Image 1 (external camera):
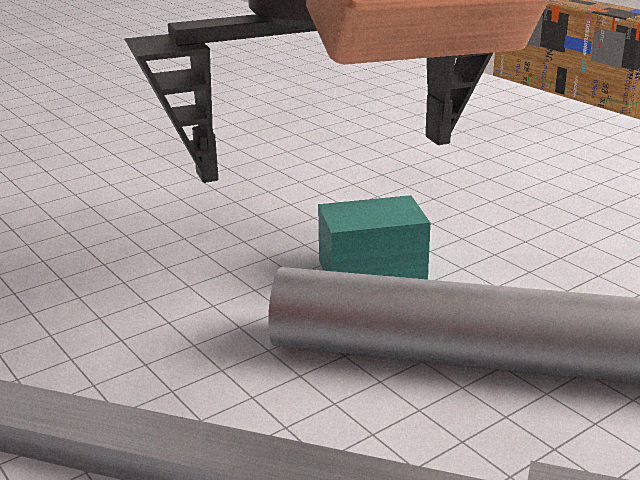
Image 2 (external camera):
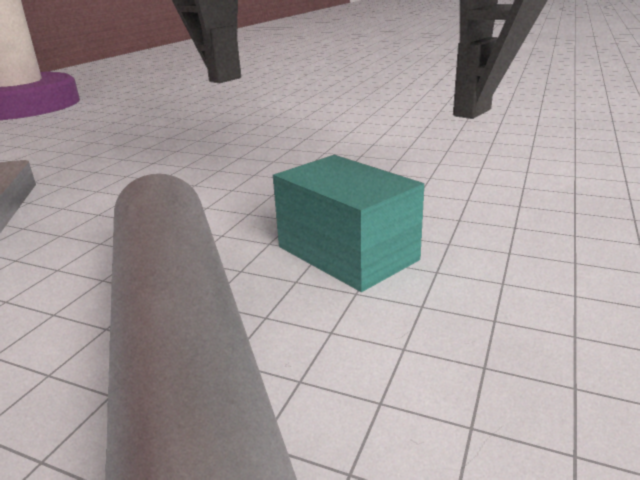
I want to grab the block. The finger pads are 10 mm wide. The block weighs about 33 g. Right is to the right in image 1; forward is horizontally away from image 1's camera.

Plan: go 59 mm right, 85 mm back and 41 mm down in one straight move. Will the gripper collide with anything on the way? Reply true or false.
true
